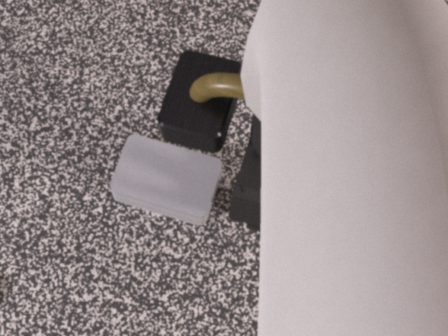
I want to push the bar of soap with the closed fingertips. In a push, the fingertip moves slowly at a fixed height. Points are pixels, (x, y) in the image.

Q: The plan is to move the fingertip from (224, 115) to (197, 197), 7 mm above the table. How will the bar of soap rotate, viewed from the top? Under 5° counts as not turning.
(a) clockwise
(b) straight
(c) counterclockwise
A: a
